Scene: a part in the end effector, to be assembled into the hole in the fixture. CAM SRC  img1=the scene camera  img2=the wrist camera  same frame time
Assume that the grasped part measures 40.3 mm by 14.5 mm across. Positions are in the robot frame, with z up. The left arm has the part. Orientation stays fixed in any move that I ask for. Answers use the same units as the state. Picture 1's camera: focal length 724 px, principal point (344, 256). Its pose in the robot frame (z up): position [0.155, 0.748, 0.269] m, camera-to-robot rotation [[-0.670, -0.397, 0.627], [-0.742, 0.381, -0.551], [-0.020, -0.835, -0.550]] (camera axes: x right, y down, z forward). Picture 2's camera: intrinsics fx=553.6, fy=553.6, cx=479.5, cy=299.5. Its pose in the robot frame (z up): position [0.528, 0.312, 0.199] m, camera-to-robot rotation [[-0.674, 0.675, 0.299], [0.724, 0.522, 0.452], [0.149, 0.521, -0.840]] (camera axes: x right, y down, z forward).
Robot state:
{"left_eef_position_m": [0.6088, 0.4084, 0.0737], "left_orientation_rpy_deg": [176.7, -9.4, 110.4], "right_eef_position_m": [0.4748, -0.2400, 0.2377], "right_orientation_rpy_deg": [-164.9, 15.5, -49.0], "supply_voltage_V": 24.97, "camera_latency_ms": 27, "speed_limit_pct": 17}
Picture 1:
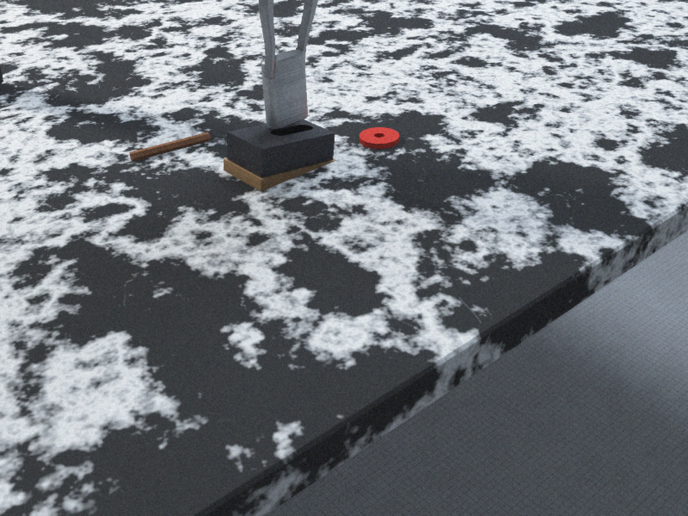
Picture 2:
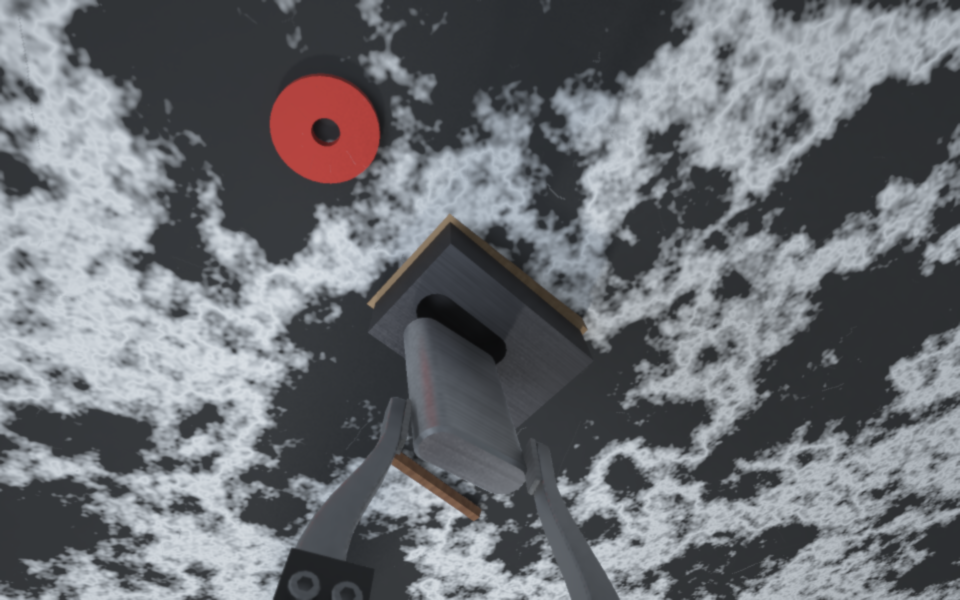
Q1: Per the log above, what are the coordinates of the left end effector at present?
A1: [0.6088, 0.4084, 0.0737]
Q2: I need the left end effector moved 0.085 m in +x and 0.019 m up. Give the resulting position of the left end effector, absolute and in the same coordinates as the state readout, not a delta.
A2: [0.6938, 0.4084, 0.0927]
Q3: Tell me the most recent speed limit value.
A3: 17%
